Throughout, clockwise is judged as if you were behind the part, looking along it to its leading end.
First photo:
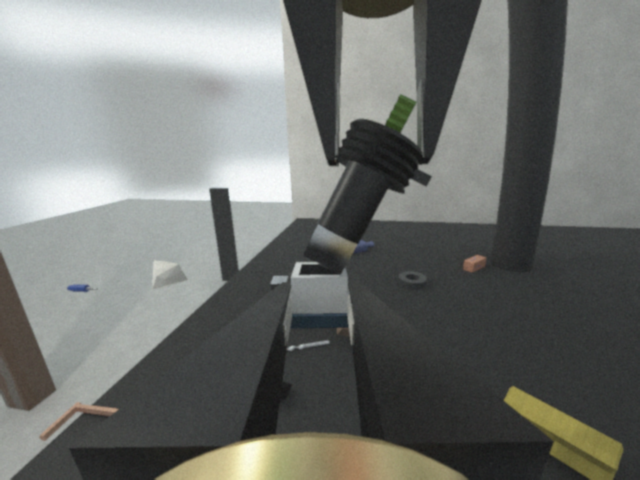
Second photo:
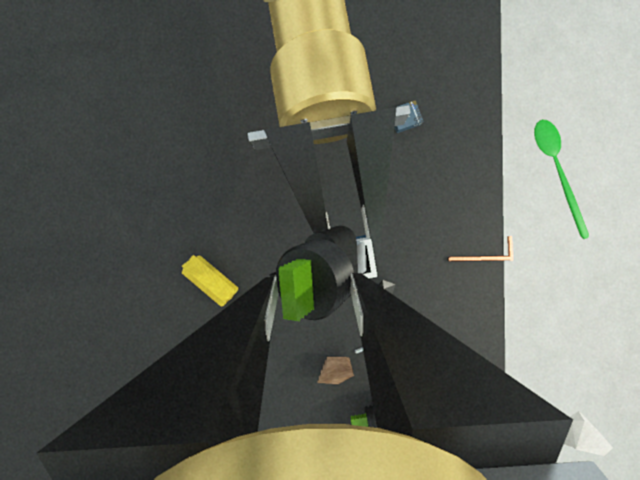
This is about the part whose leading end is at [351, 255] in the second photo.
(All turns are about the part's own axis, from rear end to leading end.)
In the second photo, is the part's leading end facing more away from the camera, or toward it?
Away
